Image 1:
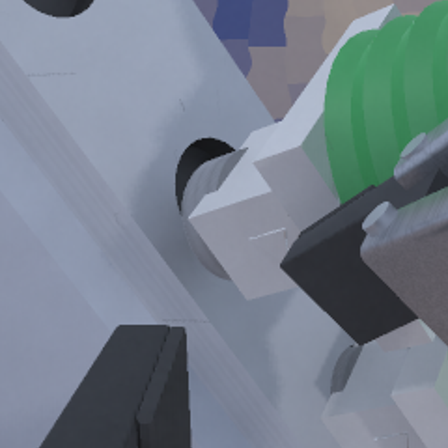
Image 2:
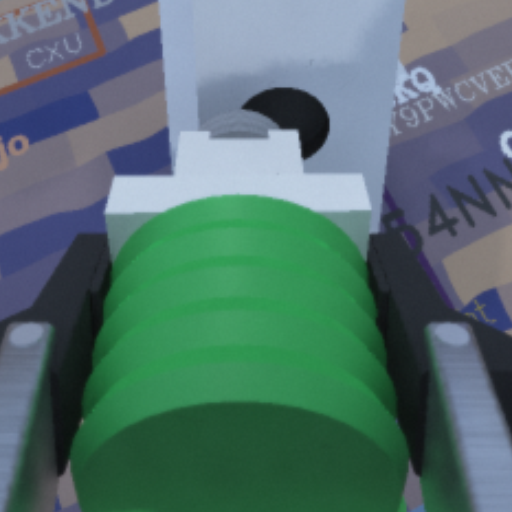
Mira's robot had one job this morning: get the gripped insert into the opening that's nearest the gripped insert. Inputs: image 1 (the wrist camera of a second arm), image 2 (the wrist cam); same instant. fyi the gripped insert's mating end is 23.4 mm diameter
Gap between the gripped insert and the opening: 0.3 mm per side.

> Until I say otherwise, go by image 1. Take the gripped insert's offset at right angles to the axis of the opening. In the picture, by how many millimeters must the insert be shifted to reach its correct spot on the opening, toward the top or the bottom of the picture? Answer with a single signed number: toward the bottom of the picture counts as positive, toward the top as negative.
-5.0 mm

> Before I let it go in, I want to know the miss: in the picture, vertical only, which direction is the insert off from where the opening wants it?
Down

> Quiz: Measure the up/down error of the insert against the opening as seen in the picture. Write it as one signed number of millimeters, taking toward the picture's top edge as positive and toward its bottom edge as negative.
-5.0 mm

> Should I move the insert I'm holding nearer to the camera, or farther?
I should move it farther.
